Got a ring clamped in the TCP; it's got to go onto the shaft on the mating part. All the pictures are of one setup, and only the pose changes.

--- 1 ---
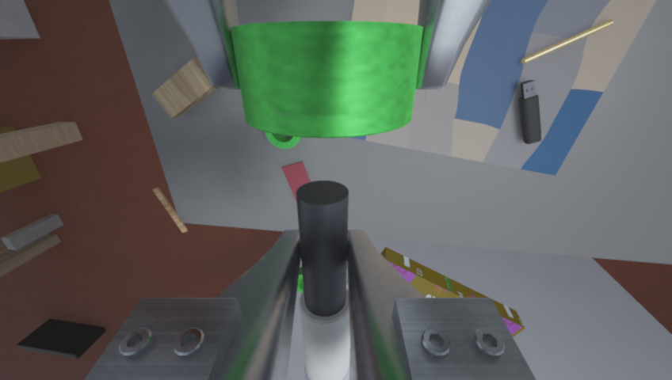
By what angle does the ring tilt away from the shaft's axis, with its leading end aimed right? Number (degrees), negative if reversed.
0.2
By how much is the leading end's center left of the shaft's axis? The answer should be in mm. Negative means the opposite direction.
-2
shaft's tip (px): (322, 191)
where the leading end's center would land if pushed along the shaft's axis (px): (330, 197)

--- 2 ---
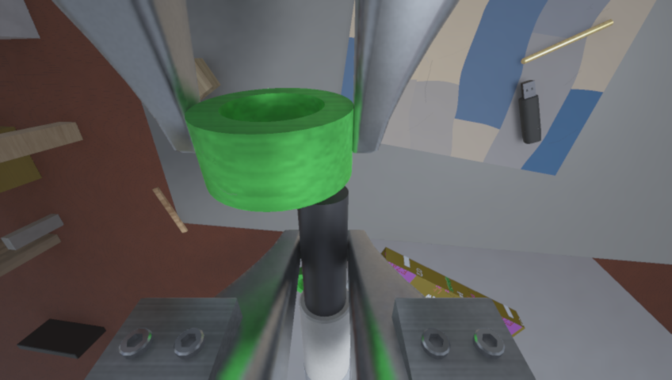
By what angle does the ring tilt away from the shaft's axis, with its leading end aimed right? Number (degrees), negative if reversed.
1.1
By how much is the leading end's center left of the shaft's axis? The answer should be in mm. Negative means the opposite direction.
10
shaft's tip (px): (322, 191)
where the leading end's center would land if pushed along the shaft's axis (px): (284, 193)

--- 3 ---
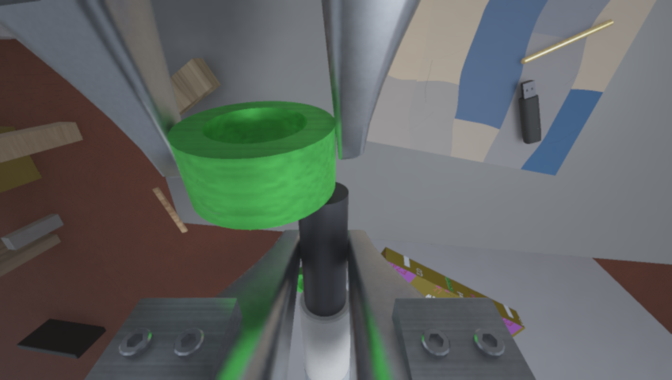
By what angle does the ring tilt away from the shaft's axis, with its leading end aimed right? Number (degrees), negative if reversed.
1.0
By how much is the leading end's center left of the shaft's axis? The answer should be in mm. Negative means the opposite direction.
14
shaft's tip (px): (322, 191)
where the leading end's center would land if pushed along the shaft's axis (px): (268, 194)

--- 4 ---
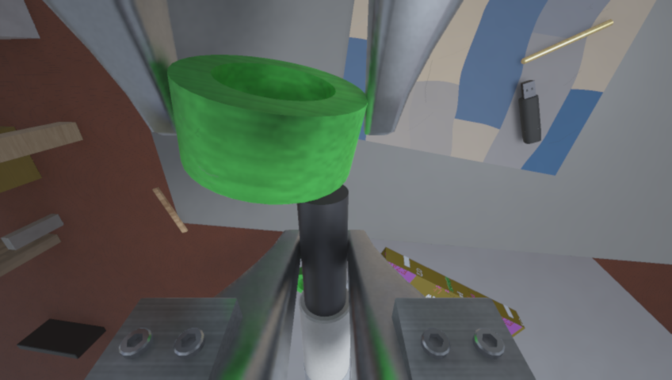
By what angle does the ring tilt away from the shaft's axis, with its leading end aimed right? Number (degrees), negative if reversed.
-9.8
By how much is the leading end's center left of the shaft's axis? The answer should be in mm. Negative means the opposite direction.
11
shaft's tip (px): (322, 191)
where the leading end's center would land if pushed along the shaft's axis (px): (277, 204)

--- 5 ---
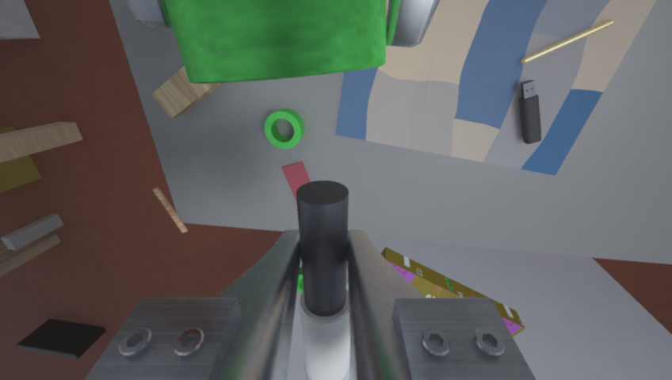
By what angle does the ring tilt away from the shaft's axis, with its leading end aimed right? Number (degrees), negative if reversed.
4.4
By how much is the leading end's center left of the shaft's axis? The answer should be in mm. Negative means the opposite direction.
6
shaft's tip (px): (322, 191)
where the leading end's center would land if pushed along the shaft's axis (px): (300, 206)
